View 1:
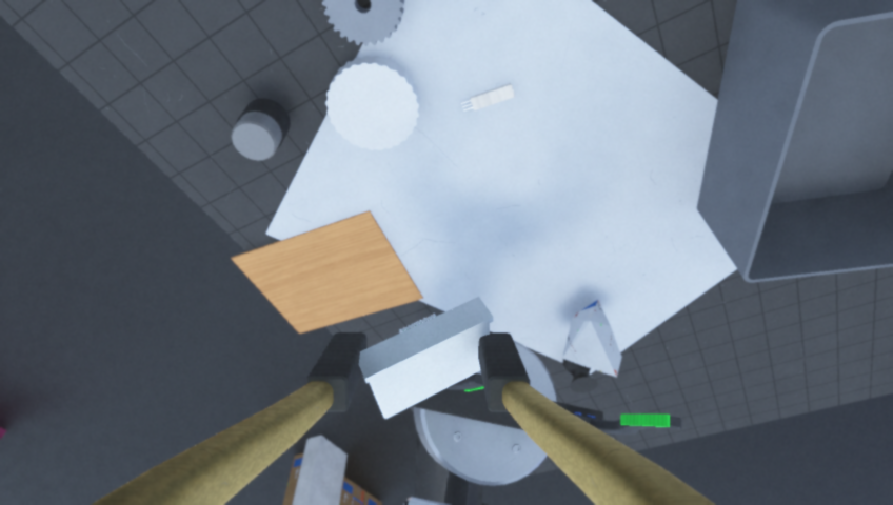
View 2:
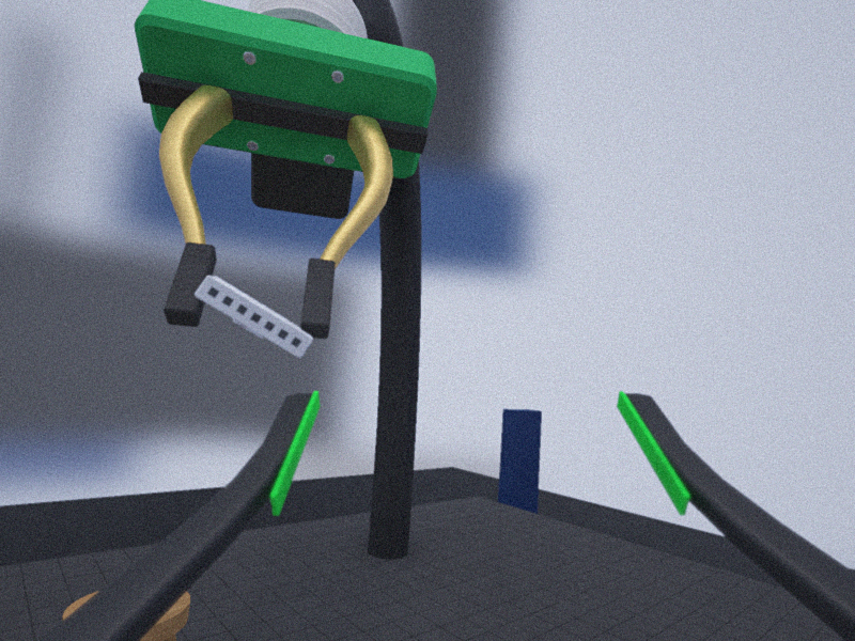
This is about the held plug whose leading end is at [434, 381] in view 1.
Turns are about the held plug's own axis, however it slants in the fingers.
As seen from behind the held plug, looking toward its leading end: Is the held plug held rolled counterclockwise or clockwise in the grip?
Counterclockwise
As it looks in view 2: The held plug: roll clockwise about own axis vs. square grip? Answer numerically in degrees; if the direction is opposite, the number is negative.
26.7
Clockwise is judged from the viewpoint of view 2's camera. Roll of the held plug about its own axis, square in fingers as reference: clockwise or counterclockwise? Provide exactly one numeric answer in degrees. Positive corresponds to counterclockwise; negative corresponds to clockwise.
-26.7
